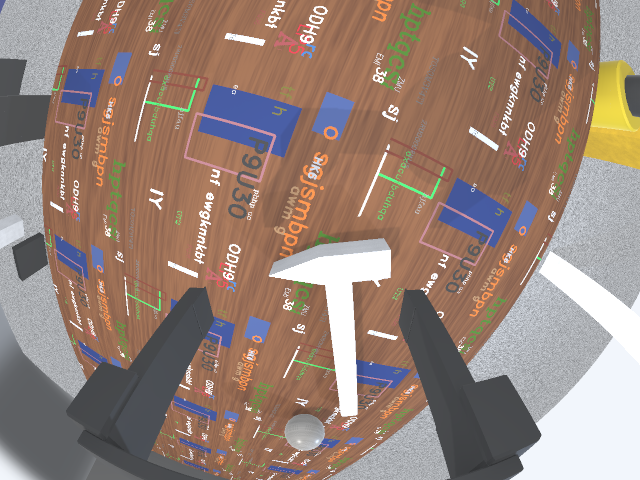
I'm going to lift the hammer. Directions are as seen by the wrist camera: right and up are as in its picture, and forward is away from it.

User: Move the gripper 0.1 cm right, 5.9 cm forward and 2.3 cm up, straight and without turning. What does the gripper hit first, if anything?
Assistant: The hammer
